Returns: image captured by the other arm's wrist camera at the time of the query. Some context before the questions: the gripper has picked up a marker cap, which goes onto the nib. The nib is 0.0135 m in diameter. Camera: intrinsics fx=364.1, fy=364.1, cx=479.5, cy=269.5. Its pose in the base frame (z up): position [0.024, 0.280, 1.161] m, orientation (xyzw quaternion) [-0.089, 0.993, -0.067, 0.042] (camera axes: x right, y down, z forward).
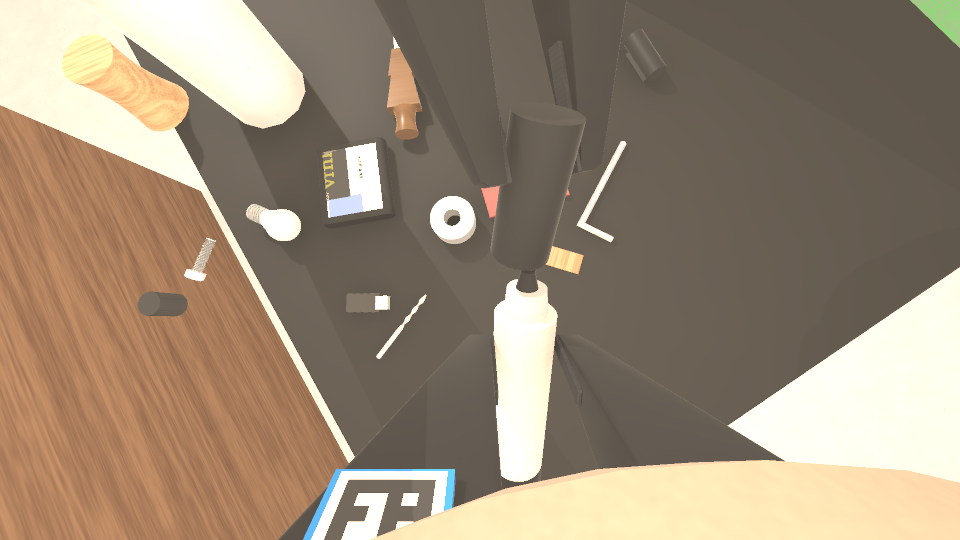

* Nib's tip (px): x=528, y=270
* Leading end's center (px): x=519, y=252
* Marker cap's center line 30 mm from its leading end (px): x=540, y=148
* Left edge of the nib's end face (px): x=521, y=270
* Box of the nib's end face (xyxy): [521, 267, 535, 273]
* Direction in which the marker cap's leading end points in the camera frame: [-0.10, 0.78, 0.62]
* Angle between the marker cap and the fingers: 35°
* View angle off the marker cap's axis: 55°
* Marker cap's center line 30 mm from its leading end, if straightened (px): x=525, y=140
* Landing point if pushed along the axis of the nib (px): x=518, y=271
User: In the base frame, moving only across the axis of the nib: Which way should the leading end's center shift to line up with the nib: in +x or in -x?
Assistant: -x
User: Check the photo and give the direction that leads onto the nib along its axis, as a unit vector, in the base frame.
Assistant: [-0.11, 0.83, -0.55]
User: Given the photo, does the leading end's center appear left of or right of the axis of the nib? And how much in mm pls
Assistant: Left, 2.7 mm
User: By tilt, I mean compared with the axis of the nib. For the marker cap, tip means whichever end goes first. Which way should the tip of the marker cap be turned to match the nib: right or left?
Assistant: Right
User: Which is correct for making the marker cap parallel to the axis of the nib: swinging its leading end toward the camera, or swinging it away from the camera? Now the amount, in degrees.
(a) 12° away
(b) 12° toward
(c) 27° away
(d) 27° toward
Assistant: b
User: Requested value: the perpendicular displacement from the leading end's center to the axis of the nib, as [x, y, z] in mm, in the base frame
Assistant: [-2.7, -0.8, -0.7]
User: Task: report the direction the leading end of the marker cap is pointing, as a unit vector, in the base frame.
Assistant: [0.02, 0.70, -0.72]
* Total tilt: 14°
